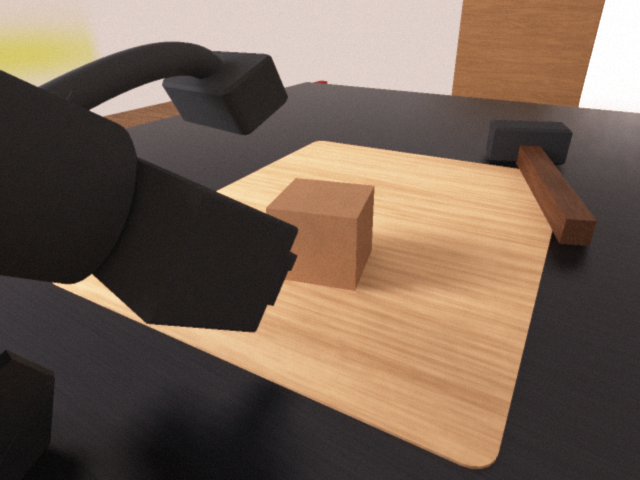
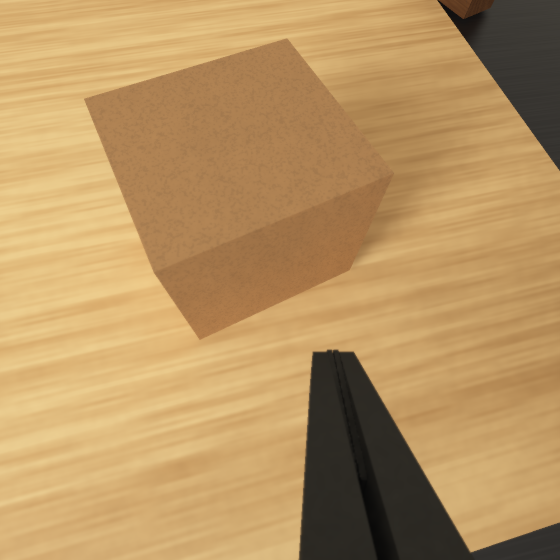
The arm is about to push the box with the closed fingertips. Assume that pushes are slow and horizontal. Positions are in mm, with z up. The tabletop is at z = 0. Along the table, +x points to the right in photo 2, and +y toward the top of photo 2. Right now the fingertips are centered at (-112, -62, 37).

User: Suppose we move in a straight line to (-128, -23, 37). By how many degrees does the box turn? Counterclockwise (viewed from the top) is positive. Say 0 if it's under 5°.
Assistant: 0

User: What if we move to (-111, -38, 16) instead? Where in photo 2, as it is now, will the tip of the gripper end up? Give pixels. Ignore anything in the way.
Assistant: (319, 303)

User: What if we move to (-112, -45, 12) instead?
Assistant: (315, 329)
